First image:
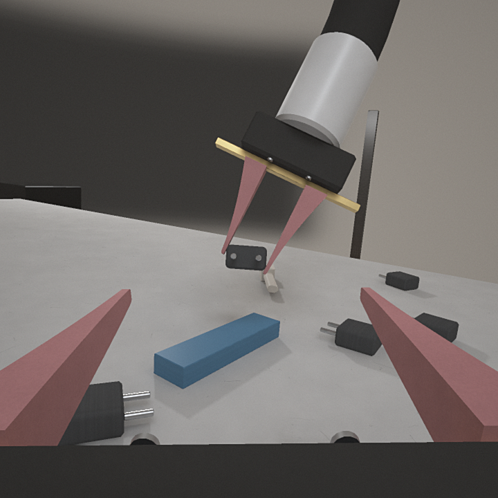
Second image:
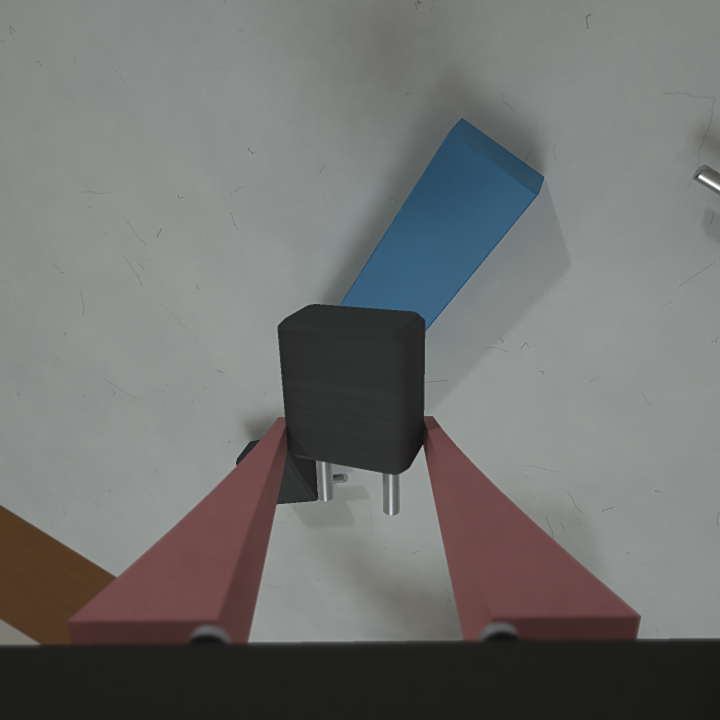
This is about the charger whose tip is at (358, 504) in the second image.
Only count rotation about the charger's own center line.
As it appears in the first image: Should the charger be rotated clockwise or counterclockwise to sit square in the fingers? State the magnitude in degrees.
clockwise, 22°

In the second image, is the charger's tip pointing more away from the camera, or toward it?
away
